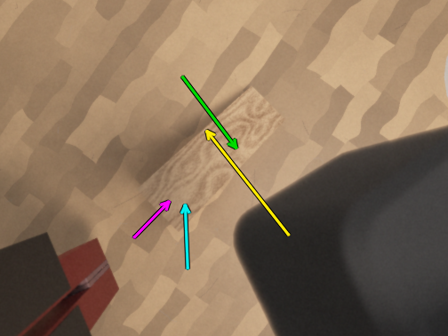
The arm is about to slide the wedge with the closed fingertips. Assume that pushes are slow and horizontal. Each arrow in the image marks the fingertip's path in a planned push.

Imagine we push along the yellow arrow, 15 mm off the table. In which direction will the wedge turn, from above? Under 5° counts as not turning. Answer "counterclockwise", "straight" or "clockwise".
counterclockwise
